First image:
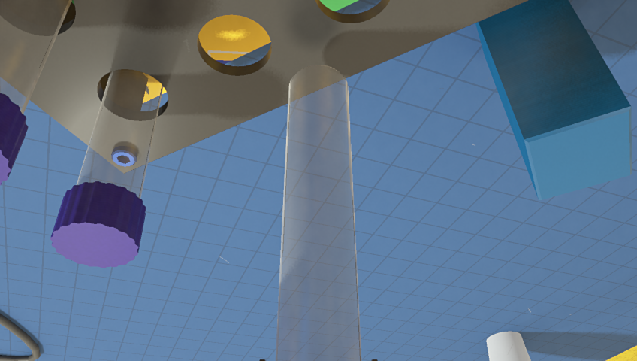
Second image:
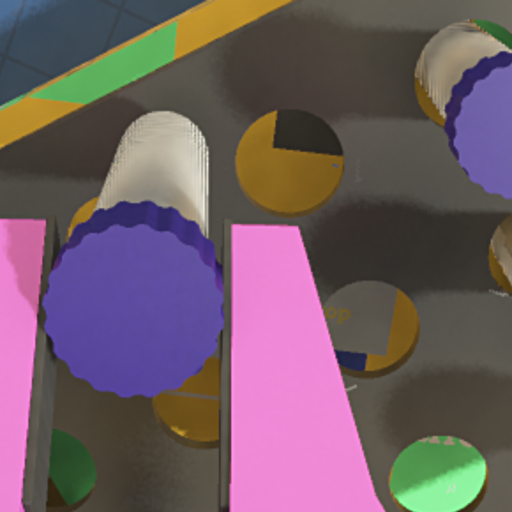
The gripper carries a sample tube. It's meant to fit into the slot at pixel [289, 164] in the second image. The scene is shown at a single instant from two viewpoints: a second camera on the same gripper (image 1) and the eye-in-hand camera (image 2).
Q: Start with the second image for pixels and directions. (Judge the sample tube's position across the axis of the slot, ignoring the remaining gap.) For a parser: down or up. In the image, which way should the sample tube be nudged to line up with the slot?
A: down
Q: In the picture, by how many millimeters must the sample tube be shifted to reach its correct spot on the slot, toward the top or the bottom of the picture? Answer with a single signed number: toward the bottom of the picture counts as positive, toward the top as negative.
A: +2.9 mm
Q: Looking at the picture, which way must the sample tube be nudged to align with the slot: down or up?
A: Down
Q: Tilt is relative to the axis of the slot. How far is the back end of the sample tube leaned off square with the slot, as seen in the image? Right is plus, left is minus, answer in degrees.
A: 3°
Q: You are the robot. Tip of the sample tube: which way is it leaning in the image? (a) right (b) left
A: b
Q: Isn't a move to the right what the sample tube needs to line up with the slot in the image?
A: Yes
